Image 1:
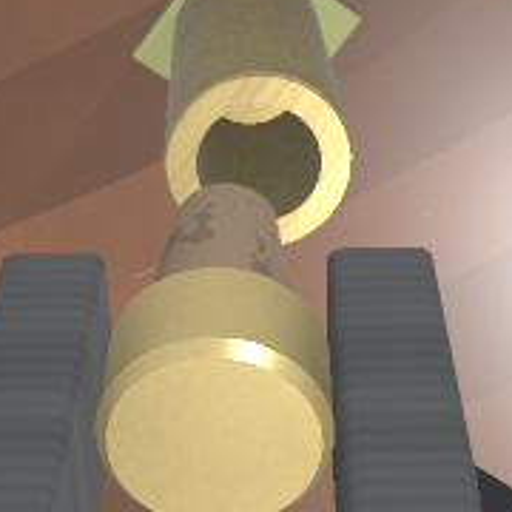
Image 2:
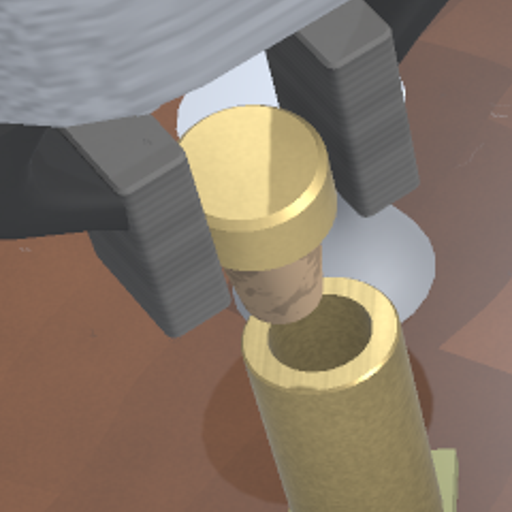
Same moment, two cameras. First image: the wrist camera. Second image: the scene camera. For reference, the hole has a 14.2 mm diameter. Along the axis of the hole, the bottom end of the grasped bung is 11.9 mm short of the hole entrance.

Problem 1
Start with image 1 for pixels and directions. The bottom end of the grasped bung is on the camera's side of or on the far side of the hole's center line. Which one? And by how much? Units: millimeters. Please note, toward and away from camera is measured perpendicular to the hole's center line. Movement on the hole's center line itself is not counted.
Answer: far side, 1 mm

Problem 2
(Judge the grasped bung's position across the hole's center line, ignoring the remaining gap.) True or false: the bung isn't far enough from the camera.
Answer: False

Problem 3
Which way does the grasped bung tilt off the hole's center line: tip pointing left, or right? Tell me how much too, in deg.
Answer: right, 3°

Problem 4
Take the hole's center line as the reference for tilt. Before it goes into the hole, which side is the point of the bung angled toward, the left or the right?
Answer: It's angled toward the right.

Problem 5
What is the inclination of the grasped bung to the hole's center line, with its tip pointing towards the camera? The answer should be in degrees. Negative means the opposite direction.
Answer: 8

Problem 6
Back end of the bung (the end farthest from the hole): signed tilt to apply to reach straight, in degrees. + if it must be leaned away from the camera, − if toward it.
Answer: -8°
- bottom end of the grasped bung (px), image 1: (225,227)
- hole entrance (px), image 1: (259,163)
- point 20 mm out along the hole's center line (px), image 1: (268,260)
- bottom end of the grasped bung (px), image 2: (282,290)
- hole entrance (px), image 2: (320,332)
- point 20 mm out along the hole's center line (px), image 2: (291,228)
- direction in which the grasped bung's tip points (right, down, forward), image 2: [-0.03, 0.49, 0.87]
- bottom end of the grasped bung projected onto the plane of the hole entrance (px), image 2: (299,351)
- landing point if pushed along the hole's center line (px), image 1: (224,173)

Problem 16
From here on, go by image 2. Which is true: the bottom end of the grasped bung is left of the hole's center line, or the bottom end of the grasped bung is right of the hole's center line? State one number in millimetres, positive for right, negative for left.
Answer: -3

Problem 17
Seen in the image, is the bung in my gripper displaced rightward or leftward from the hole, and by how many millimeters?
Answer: Leftward, 3 mm
